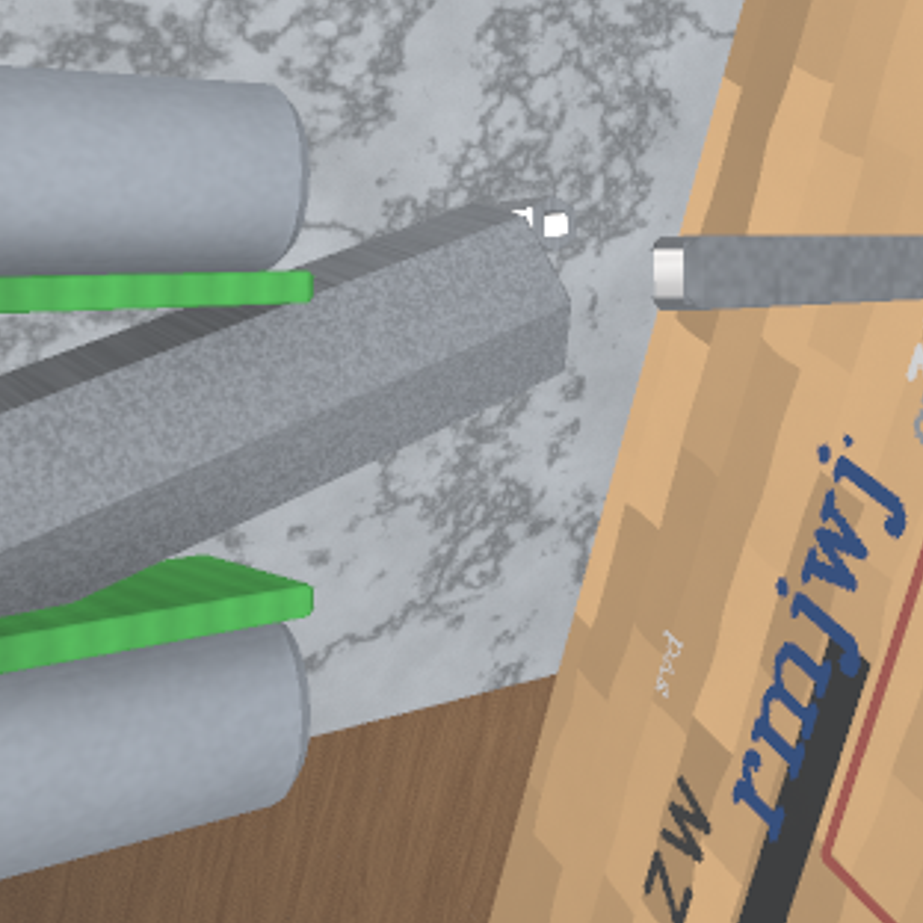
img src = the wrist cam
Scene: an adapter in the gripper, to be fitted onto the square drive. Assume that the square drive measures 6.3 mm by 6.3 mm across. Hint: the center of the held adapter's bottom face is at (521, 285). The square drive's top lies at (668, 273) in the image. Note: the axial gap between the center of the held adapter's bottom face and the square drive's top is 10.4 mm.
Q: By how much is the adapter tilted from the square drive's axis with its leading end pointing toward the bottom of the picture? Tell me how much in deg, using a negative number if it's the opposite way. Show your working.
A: Leading end at (521, 285)
30 mm back along its center line: (133, 446)
If it were straight, that would be at (120, 297)
The difference has a component of 152.6 px toward the bottom of the picture
At about 14.89 px/mm, that's 152.6 / 14.89 = 10.2 mm
Its back end leans asin(10.2 / 30) = 20° that way, so its leading end points toward the top of the picture
Answer: -20

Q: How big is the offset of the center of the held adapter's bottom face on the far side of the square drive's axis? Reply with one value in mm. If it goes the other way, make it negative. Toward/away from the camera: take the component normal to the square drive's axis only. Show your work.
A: Leading end at (521, 285), square drive at (668, 273)
Gap along the axis ≈ 10.4 mm
Pushed straight on, it lands at (627, 282)
Its miss has a component of 41.2 px further from the camera
Scale that way ≈ 7.13 px/mm
Offset = 41.2 / 7.13 = 5.8 mm
Answer: 5.8

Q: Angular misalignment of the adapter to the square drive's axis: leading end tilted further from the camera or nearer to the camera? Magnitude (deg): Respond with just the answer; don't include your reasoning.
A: nearer, 6°

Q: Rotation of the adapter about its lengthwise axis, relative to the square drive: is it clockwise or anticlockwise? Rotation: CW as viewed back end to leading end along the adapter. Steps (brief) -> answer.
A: Across its leading end, its midline runs from (501, 207) to (541, 361)
Matched to the square drive, that would run from (494, 206) to (548, 362)
So it's rolled about 10° clockwise
Answer: clockwise

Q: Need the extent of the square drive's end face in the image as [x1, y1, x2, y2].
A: [649, 241, 688, 304]
